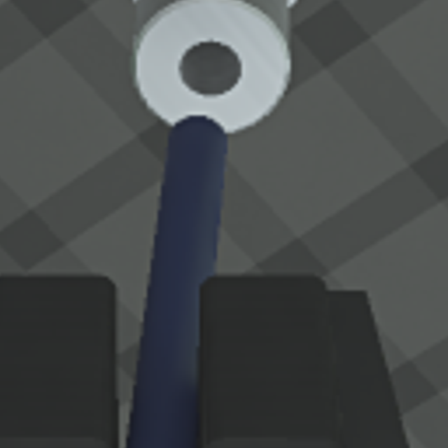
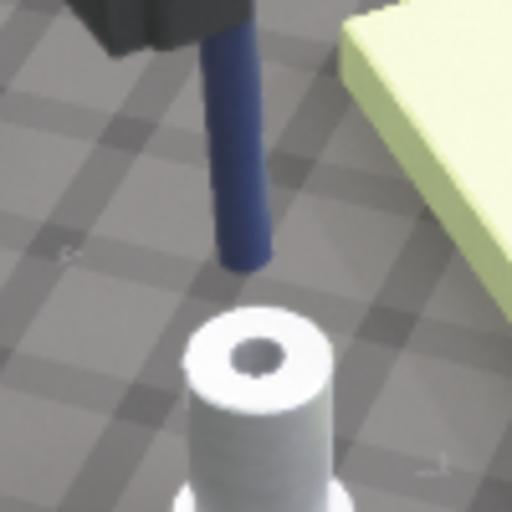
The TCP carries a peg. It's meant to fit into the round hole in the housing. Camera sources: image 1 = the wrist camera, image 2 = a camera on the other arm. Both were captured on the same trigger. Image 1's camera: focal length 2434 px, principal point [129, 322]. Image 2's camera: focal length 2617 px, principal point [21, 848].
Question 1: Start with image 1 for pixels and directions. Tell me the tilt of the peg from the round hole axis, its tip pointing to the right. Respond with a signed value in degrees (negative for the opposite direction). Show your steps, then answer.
Tip at [197, 141]
30 mm back along its center line: [171, 365]
If it were straight, that would be at [187, 365]
The difference has a component of 16.5 px to the left
At about 14.83 px/mm, that's 16.5 / 14.83 = 1.1 mm
Its back end leans asin(1.1 / 30) = 2° that way, so its tip points to the right
Final answer: +2
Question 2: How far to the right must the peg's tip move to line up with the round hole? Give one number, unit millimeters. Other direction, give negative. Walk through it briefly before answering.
Tip at [197, 141], round hole at [210, 68]
Gap along the axis ≈ 12.0 mm
Pushed straight in, it lands at [201, 66]
Its miss has a component of 9.2 px to the left
Scale that way ≈ 12.25 px/mm
Offset = 9.2 / 12.25 = 0.8 mm
Final answer: +0.8
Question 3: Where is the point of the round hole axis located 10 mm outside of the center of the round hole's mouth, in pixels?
[208, 130]
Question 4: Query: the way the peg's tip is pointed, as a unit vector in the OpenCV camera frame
[0.08, -0.56, 0.82]
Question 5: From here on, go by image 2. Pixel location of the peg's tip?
[245, 254]
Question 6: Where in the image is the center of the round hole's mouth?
[256, 356]
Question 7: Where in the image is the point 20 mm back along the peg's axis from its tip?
[230, 61]
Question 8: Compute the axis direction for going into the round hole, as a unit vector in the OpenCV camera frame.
[0.09, 0.57, 0.81]
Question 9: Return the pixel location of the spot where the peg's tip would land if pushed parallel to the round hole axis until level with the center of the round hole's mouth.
[248, 358]
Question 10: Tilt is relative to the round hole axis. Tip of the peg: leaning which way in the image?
Right
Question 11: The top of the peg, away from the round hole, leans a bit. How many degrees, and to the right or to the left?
2° to the left
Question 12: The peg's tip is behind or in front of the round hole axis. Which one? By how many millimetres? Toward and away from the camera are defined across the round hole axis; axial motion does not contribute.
In front, 0.2 mm
